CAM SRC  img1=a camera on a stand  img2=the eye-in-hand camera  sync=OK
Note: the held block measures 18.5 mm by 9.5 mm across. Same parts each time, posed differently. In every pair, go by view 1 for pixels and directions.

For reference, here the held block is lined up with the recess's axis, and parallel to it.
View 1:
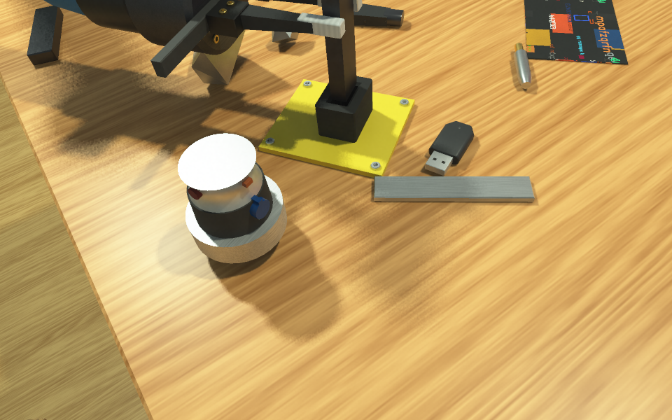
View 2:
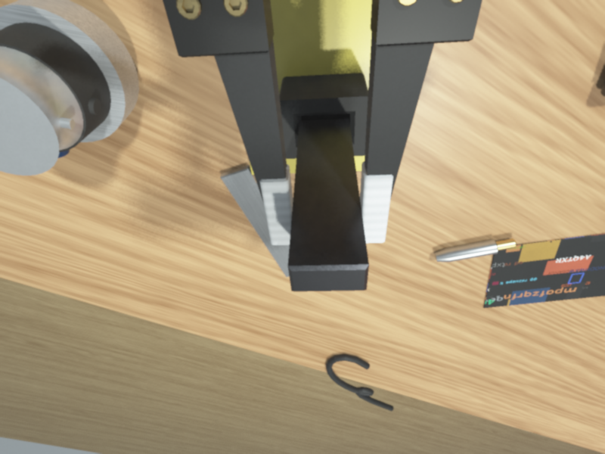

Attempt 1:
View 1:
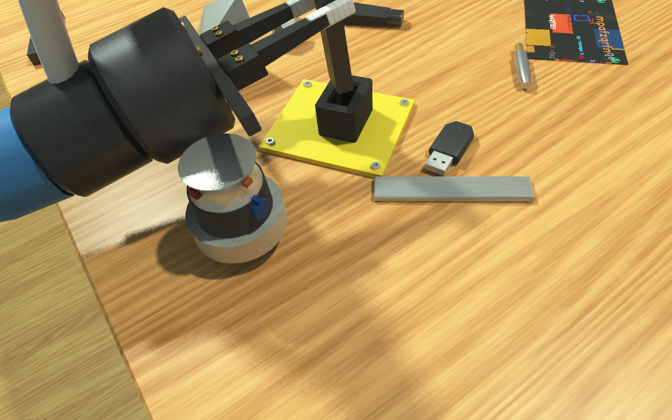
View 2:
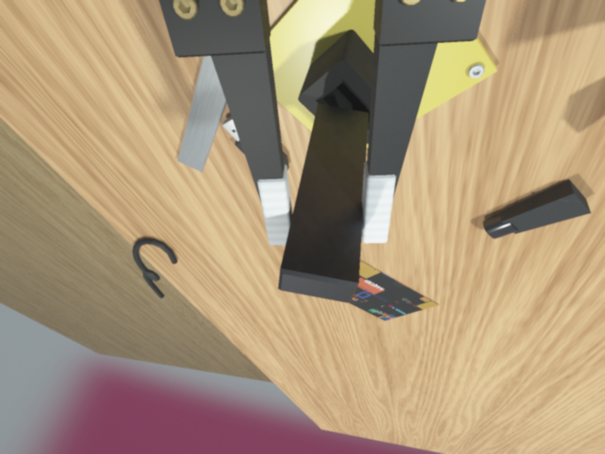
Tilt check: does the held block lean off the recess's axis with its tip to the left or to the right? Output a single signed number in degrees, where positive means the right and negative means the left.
5
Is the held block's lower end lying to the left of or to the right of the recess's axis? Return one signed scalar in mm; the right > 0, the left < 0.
-1.2
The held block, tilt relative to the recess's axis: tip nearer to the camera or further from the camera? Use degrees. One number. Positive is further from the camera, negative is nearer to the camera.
-2
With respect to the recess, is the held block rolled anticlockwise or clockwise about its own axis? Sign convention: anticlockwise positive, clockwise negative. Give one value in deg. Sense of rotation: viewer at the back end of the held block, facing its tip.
38
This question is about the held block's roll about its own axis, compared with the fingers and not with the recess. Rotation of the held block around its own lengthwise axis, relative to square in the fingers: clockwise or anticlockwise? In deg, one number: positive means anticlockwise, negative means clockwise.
-10
